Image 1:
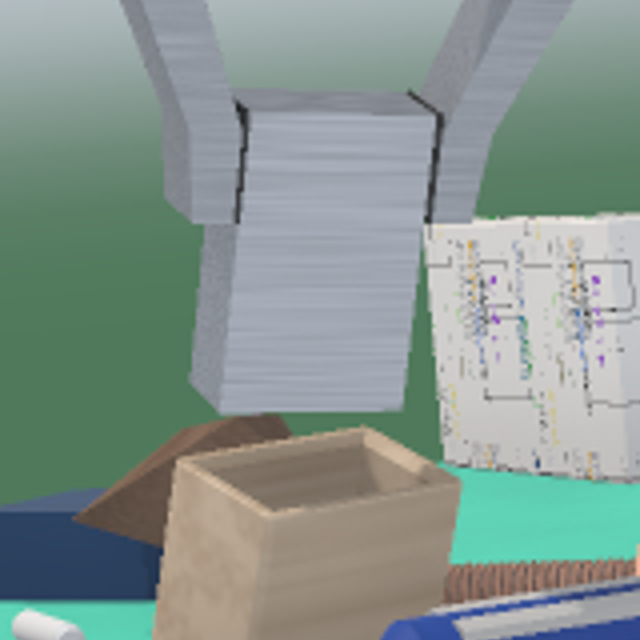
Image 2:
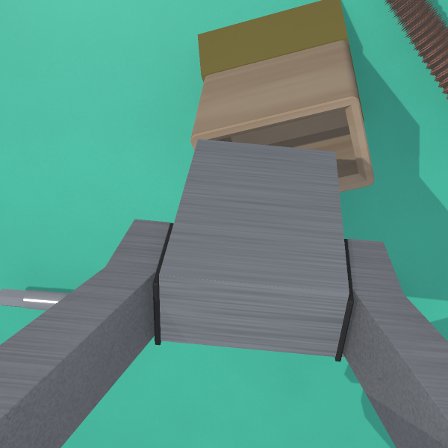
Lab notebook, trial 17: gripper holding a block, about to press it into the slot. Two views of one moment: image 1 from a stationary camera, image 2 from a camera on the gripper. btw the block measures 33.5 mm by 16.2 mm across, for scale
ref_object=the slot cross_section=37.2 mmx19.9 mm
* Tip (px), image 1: (295, 396)
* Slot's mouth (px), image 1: (321, 469)
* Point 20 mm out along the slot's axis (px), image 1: (337, 363)
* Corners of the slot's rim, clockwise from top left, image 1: (203, 462), (364, 435), (437, 476), (274, 506)
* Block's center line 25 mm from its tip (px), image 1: (310, 258)
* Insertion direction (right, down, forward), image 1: [-0.16, 0.91, 0.39]
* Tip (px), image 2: (264, 174)
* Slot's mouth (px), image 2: (284, 161)
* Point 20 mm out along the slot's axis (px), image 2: (284, 205)
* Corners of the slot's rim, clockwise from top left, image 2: (206, 145), (345, 112), (359, 177), (229, 204)
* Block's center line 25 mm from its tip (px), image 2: (258, 231)
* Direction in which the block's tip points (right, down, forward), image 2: [0.06, -0.60, 0.80]
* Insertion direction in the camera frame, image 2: [0.04, -0.64, 0.77]
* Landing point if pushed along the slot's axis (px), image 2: (265, 148)
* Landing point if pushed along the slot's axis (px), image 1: (286, 461)
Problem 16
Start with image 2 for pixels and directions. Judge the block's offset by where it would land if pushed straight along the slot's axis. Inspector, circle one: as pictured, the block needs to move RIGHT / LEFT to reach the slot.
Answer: Right
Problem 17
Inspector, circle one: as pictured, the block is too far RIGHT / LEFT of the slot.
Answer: Left
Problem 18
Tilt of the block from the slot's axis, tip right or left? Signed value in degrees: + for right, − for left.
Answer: 1.2
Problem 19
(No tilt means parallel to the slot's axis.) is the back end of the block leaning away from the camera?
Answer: no
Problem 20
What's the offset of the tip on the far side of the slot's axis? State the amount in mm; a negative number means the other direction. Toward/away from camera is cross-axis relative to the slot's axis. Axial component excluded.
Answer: -3.8
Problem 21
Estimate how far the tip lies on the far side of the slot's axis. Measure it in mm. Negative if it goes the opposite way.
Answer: -3.8
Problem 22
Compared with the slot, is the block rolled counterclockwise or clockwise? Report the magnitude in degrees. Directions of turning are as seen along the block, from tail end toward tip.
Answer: 20.0° clockwise
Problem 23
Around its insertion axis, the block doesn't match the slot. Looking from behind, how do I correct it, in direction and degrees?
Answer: Counter-clockwise by 20.0°
